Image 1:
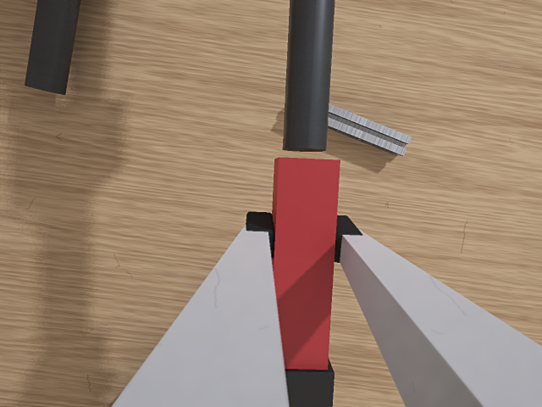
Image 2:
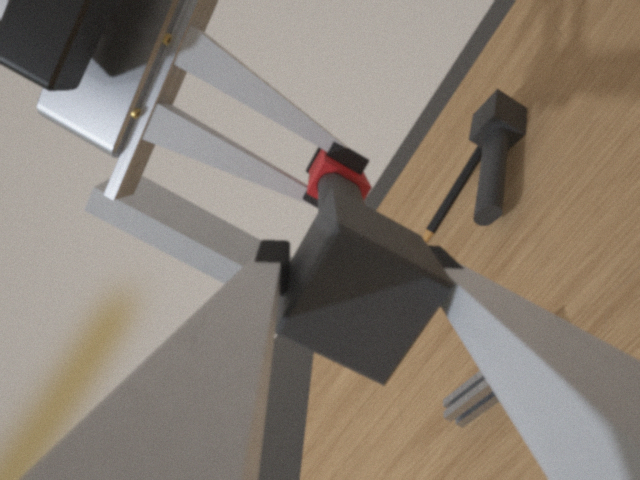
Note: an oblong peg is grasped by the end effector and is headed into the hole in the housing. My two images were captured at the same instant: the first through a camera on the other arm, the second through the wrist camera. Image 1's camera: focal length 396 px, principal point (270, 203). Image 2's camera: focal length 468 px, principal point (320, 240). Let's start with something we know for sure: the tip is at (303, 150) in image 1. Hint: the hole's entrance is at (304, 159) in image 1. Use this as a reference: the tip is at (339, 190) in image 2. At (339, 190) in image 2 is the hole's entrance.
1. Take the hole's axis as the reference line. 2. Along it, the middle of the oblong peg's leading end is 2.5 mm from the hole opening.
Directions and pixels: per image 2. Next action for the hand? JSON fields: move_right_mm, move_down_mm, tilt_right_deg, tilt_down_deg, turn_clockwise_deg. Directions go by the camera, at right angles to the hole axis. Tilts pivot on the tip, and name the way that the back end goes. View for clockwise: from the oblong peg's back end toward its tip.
{"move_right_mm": 0.1, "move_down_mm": 0.4, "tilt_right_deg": 0, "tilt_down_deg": 0, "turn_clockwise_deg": 0}
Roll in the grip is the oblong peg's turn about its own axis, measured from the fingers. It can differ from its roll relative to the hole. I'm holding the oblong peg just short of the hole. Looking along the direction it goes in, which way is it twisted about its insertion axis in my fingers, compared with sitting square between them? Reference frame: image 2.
Clockwise
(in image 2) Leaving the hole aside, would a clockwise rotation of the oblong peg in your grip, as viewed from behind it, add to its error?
Yes
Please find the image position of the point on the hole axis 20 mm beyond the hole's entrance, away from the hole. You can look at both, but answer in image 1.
(308, 83)
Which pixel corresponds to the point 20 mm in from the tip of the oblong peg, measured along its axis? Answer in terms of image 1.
(307, 73)
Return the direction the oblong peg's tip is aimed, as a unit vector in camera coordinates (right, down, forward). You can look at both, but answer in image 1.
[-0.05, 1.00, 0.09]
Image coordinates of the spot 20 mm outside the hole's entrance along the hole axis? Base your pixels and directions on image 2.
(341, 202)
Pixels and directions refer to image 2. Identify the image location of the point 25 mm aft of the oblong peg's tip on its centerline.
(342, 206)
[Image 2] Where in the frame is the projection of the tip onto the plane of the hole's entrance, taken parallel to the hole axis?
(339, 189)
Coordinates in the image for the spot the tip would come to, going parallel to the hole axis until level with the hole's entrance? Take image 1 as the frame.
(303, 159)
